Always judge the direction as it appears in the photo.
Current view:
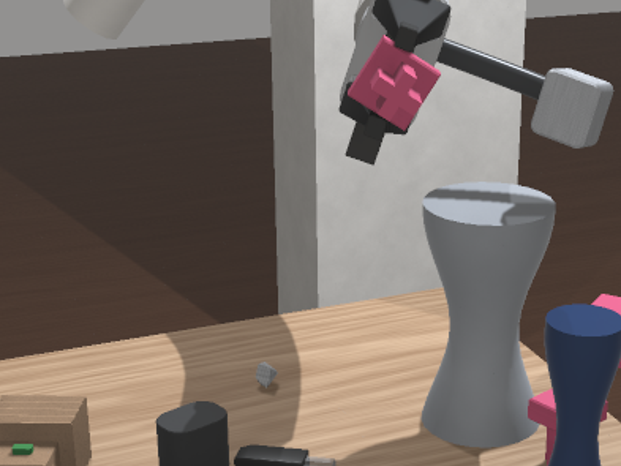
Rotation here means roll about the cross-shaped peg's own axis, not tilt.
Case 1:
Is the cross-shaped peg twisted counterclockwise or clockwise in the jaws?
Clockwise
